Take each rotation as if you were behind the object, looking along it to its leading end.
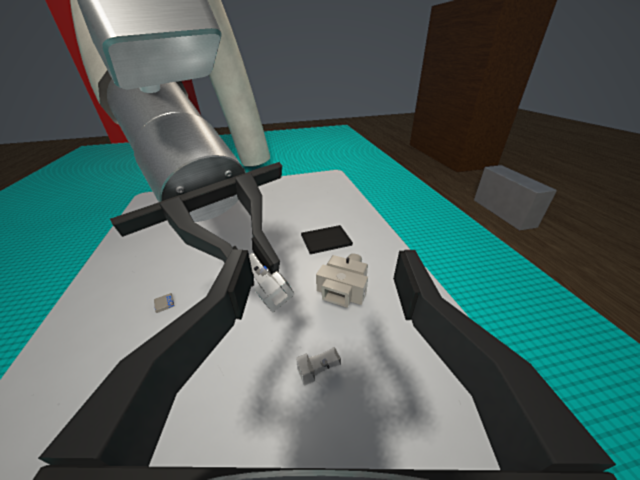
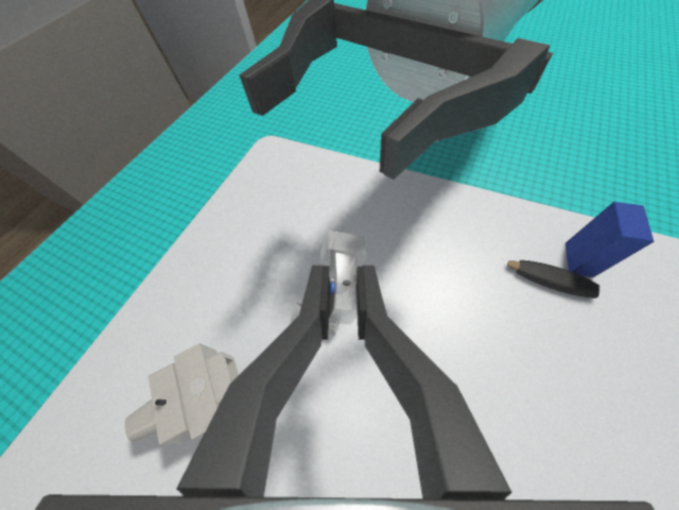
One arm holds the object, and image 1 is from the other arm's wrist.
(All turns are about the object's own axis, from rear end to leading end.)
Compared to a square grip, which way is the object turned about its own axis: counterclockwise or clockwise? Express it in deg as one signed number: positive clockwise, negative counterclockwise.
14

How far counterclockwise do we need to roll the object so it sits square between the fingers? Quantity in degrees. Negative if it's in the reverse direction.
14
